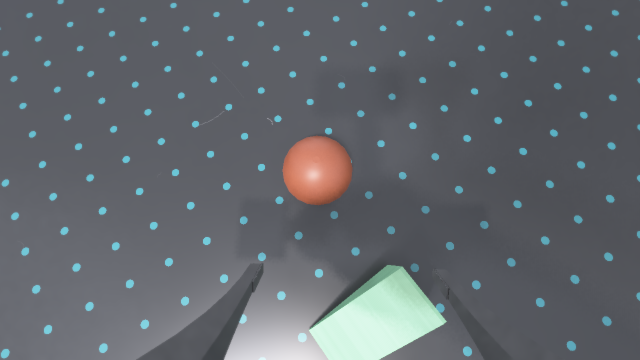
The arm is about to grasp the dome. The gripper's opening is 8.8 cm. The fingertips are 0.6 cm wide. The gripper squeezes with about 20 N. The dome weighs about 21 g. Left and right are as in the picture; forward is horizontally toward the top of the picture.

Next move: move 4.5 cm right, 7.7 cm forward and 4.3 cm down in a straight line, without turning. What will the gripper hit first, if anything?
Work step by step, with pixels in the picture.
Path of the gripper's tip: (347, 270) to (402, 157)
Height above the table: 4.8 cm to 0.5 cm
After 6.6 cm, a finger hits the dome at (316, 182).
Answer: The dome
